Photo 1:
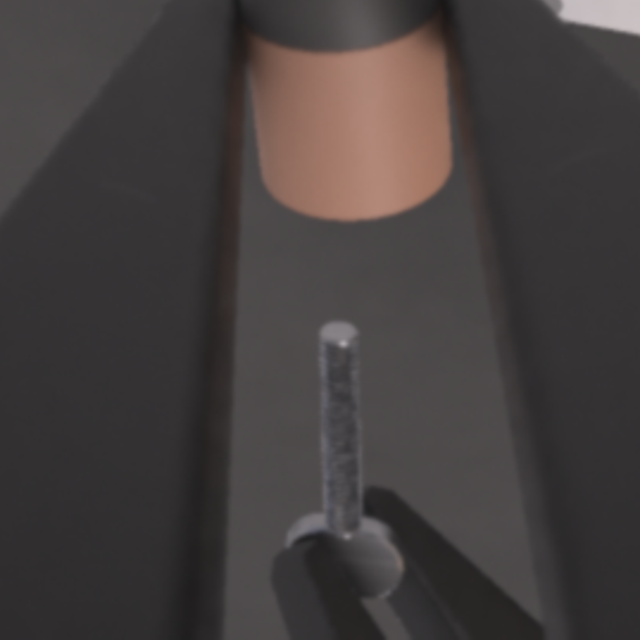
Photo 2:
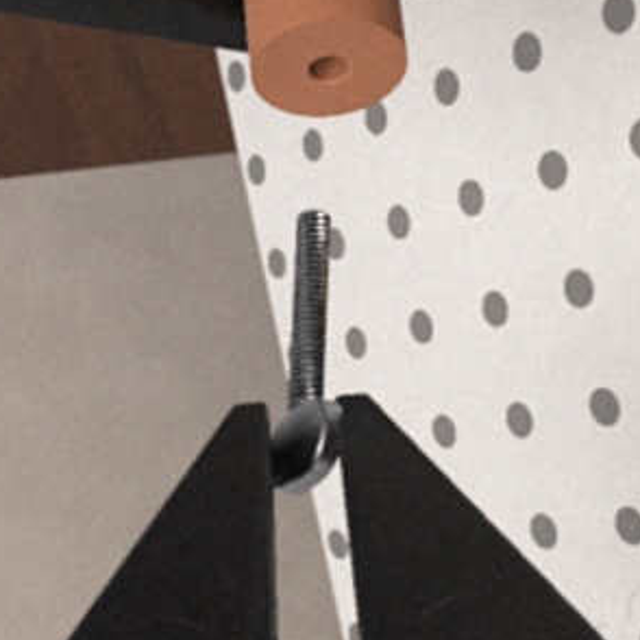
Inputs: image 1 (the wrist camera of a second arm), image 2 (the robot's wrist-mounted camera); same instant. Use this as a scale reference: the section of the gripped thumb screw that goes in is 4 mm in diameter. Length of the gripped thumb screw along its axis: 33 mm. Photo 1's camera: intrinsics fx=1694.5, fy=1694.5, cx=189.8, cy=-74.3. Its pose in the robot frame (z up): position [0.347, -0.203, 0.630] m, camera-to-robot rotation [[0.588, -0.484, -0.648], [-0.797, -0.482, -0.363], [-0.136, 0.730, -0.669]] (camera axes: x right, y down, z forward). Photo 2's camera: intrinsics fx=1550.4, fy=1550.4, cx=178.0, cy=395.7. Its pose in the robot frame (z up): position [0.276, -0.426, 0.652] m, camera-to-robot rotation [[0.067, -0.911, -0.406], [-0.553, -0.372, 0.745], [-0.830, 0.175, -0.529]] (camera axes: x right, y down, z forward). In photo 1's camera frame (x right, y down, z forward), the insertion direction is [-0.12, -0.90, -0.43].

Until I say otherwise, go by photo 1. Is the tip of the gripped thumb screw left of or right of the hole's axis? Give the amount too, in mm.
3.4 mm left
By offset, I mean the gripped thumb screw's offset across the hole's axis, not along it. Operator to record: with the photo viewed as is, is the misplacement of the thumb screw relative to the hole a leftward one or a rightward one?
Leftward
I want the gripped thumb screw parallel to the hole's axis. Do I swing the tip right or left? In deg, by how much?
4° left
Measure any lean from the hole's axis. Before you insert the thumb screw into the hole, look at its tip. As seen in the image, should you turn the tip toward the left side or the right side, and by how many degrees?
The left side, 4 degrees
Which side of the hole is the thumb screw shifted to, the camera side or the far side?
The camera side, 1.5 mm.
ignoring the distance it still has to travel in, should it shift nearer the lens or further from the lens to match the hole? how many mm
further from the lens, 1.5 mm
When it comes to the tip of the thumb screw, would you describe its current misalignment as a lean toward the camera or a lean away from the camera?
Away
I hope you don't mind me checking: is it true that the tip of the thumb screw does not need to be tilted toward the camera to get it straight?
No
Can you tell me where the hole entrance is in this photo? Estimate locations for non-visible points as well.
(356, 163)
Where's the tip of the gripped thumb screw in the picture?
(338, 331)
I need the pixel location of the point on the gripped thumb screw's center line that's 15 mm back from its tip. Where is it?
(341, 454)
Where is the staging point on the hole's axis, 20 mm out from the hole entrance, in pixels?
(371, 327)
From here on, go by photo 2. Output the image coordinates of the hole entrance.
(329, 70)
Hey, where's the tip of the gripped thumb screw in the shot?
(313, 218)
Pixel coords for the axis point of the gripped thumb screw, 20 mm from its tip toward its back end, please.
(306, 376)
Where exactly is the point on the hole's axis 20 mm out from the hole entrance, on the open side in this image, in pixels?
(344, 215)
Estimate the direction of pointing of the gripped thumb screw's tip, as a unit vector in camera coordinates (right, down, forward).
[0.07, -0.90, 0.43]
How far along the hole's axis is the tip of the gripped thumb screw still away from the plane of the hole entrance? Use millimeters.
19.0 mm
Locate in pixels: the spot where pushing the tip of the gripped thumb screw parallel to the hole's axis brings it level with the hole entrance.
(301, 81)
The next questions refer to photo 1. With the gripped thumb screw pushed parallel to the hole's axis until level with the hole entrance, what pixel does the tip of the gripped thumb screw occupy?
(322, 175)
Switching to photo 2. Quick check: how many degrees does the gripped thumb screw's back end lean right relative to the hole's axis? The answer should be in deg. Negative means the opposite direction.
-7
